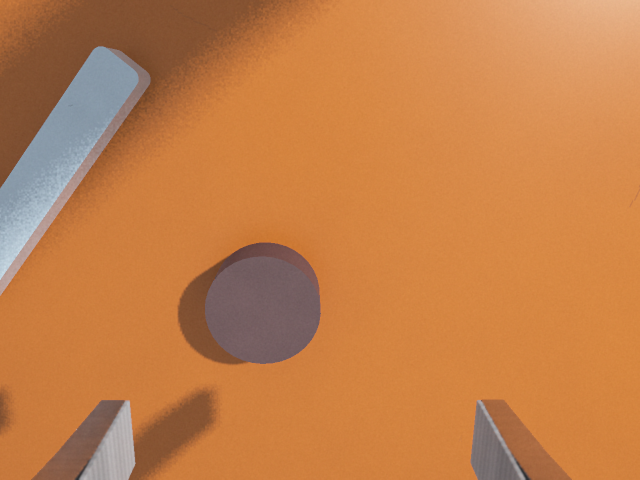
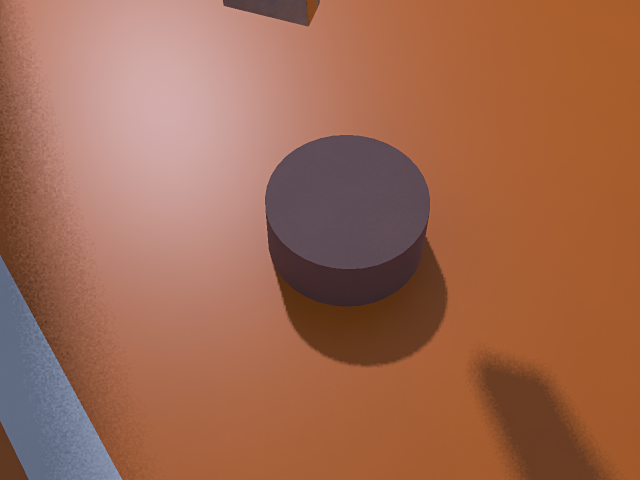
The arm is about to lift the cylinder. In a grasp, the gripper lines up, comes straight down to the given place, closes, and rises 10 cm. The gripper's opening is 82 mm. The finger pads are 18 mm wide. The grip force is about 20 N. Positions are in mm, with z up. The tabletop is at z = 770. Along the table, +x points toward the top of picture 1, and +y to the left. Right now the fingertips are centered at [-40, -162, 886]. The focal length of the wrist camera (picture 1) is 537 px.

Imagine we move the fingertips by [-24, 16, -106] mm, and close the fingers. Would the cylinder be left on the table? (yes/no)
no
